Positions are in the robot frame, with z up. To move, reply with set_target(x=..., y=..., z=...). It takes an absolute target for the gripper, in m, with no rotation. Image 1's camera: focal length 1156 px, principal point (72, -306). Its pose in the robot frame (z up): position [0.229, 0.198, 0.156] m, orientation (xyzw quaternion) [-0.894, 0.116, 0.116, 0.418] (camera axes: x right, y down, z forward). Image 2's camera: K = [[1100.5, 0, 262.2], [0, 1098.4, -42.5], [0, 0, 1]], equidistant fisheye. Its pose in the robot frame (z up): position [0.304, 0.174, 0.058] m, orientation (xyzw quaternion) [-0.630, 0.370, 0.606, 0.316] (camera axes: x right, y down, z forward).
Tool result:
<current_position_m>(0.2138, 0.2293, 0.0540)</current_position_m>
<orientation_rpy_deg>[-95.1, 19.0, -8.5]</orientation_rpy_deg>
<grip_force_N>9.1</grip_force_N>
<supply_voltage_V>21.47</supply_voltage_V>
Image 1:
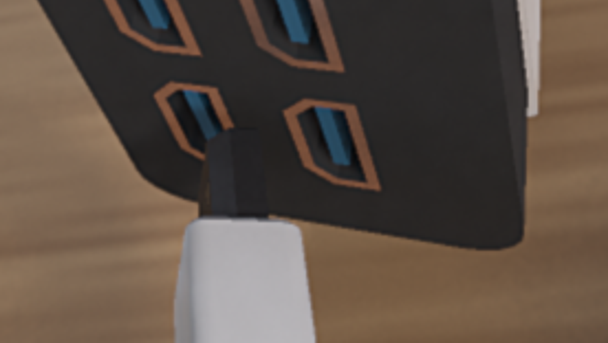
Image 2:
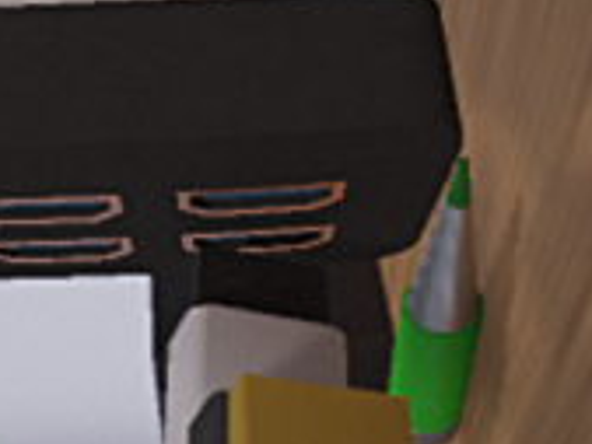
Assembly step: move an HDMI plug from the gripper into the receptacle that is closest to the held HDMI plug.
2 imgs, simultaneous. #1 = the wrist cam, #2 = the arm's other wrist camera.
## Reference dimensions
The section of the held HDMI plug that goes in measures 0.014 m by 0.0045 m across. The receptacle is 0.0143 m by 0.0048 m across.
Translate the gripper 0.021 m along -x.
set_target(x=0.1928, y=0.2293, z=0.0540)
